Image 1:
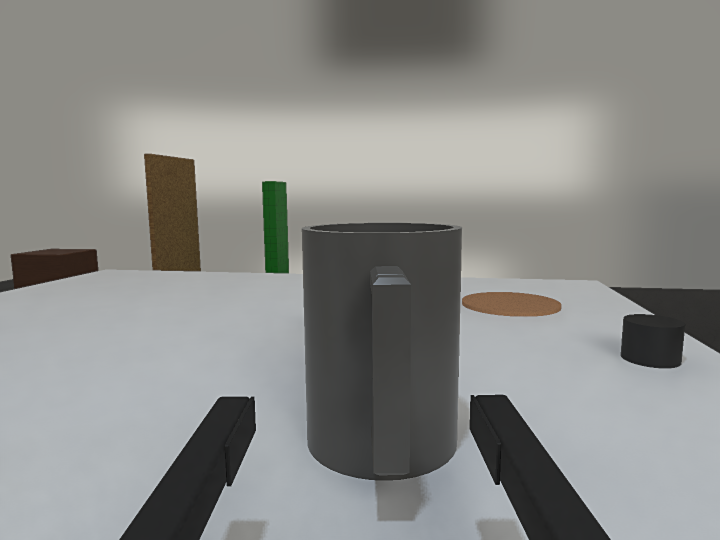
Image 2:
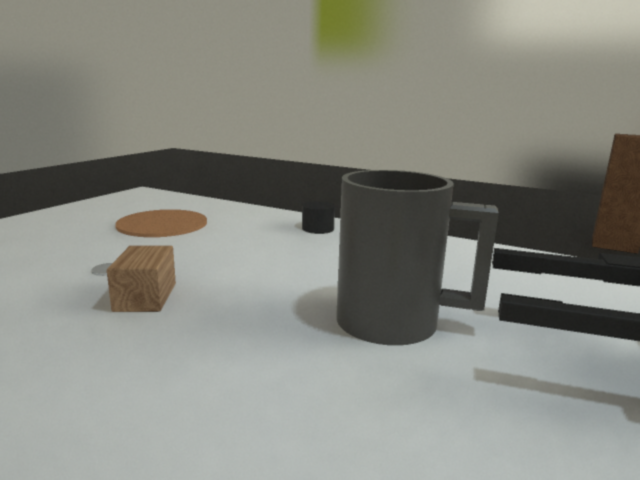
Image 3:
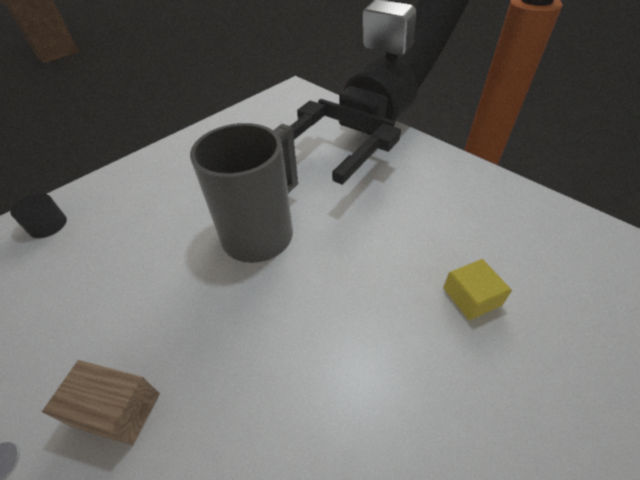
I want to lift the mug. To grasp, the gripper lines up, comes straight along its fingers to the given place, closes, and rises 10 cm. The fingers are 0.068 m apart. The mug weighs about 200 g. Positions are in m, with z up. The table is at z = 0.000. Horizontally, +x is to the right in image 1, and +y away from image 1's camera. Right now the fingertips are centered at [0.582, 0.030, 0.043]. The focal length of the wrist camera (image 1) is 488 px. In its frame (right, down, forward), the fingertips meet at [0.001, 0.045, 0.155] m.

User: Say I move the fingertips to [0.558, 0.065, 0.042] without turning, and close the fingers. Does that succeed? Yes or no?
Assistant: No
